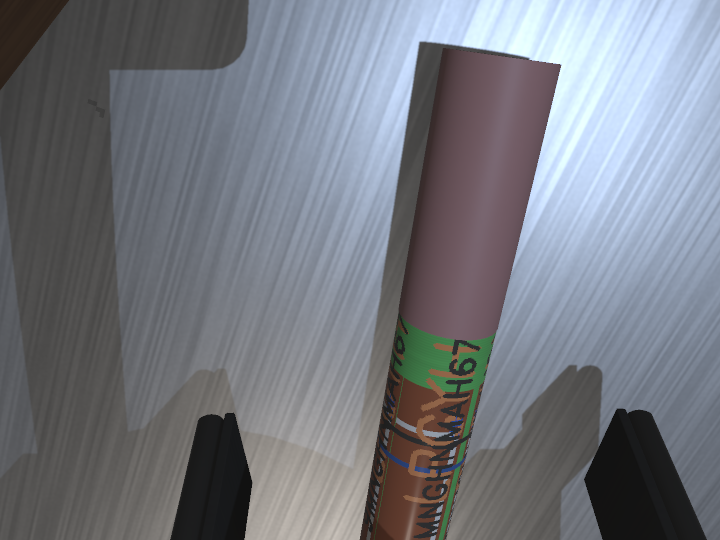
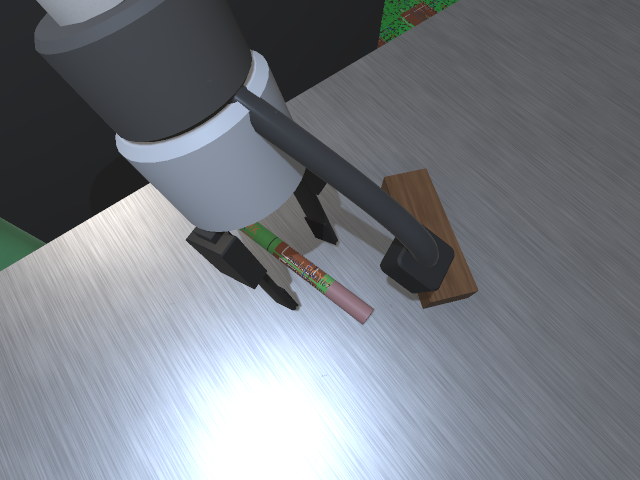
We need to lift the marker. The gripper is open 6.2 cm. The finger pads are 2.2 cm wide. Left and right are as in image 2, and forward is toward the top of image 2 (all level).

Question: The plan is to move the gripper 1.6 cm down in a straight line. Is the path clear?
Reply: No.
